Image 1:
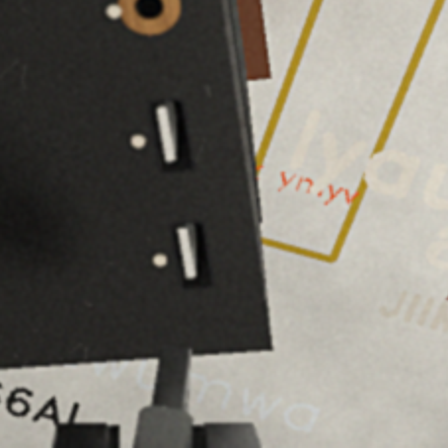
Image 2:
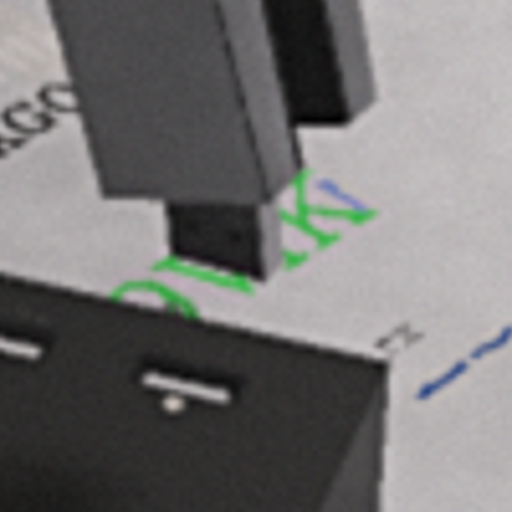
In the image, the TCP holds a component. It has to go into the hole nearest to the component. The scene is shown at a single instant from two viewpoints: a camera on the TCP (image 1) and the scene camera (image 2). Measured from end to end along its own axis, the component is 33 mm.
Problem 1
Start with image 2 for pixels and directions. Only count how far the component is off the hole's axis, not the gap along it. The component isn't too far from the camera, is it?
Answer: No, it isn't.

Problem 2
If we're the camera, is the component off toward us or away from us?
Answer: toward us

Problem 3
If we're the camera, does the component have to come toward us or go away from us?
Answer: away from us

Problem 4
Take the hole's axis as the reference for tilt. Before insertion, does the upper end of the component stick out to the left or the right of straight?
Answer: left

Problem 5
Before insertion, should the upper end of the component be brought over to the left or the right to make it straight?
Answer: right

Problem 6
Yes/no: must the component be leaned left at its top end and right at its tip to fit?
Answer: no

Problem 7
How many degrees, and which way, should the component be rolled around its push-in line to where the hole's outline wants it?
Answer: 10° counterclockwise.

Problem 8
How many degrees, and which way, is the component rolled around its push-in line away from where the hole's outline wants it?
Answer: 10° clockwise.

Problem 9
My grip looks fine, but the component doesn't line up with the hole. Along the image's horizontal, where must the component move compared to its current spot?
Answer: To the left of it.
